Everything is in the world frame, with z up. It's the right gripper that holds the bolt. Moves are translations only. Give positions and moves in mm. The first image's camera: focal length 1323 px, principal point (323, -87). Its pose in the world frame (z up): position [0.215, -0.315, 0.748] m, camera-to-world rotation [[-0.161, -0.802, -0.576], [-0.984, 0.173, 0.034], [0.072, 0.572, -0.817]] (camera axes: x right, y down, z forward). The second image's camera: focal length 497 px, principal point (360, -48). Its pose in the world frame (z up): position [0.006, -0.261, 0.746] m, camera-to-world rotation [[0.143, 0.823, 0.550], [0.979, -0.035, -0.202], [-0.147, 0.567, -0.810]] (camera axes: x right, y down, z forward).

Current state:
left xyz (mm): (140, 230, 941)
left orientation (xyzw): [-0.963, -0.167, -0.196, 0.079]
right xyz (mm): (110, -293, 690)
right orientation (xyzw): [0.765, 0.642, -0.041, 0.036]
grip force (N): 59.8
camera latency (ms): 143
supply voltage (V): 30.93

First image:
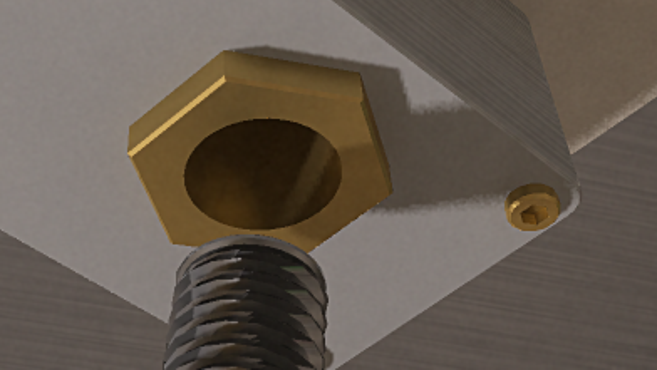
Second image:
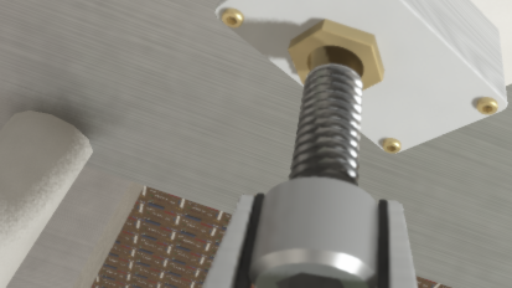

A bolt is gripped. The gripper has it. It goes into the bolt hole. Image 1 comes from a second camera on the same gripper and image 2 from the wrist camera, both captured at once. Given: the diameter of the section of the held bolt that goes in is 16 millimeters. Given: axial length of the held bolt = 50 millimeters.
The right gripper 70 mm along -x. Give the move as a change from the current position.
(-70, 0, 0)
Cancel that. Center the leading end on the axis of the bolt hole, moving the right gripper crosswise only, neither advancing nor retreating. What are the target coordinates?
(115, -295, 690)
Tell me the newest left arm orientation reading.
[-0.963, -0.167, -0.196, 0.079]
